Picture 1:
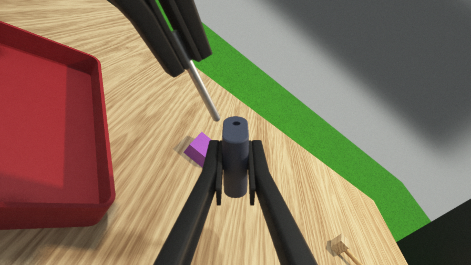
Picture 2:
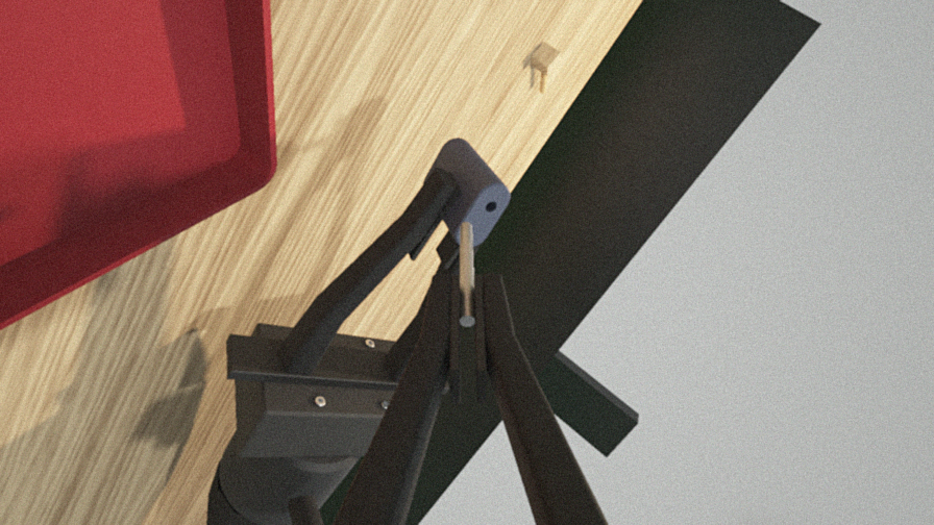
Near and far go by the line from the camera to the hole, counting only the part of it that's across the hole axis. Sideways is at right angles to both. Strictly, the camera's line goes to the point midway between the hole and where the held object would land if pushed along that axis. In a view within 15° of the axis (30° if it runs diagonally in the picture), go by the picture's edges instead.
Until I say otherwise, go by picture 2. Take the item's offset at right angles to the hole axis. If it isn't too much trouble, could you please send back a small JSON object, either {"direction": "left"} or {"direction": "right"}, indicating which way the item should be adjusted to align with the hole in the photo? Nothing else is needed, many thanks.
{"direction": "right"}

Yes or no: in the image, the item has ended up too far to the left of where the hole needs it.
Yes

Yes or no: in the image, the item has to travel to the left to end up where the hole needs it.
No

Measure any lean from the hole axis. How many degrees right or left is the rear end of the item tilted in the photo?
17° left.

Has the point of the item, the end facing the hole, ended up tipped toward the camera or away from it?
Away from it
